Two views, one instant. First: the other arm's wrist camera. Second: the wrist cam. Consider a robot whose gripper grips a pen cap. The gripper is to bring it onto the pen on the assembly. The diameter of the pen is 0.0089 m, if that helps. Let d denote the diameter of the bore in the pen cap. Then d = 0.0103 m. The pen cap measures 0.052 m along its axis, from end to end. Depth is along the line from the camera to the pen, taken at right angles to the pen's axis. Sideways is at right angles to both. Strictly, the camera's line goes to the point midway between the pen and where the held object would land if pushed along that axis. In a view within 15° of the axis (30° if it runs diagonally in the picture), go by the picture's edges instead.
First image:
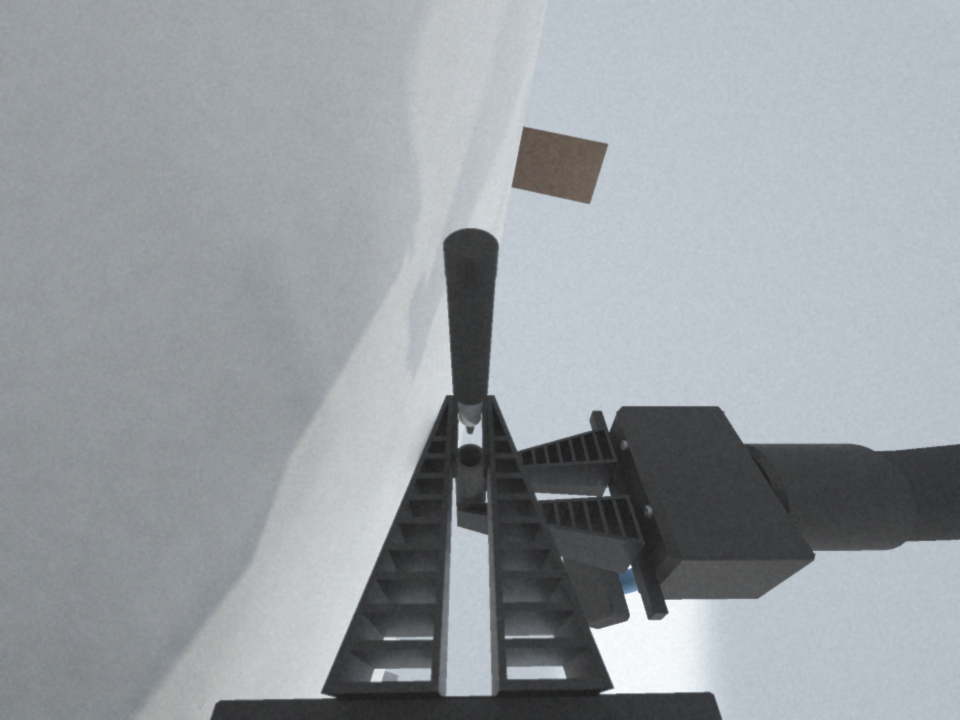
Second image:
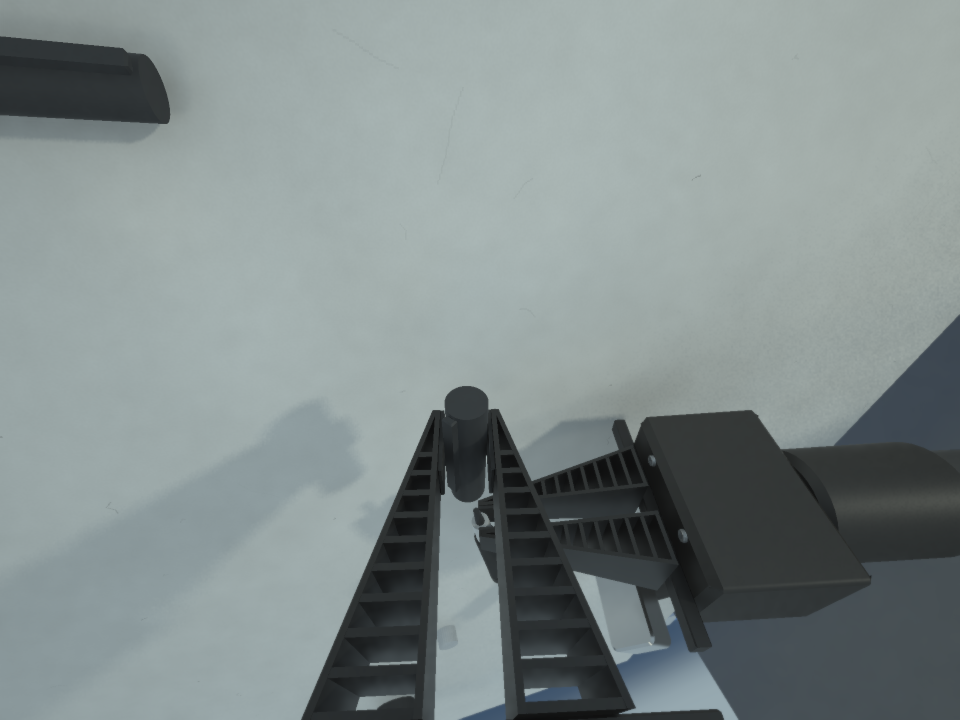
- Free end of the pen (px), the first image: x=470, y=431
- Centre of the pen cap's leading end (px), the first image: x=470, y=456
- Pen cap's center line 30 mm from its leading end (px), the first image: x=469, y=493
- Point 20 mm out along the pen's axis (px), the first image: x=470, y=453
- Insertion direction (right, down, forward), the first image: [0.02, -0.62, -0.79]
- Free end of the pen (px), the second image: x=475, y=510
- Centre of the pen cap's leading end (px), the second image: x=467, y=486
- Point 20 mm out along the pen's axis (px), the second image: x=467, y=488
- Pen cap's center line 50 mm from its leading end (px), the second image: x=466, y=406
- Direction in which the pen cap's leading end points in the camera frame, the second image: [-0.01, 0.72, 0.69]
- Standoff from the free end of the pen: 21.7 mm
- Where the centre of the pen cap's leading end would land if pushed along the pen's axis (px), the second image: x=477, y=510
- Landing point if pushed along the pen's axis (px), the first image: x=470, y=432

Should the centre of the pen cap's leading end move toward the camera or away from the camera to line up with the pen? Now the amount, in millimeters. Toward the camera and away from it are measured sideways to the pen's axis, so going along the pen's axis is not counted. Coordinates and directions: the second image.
Away, 0.2 mm

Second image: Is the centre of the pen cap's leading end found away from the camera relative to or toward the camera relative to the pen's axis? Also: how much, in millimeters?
Toward, 0.2 mm

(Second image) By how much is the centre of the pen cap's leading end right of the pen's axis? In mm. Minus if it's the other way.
0.4

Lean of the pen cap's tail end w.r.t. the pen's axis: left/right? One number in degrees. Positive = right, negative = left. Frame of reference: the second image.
10

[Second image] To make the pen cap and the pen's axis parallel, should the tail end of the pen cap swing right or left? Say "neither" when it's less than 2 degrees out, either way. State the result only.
Left
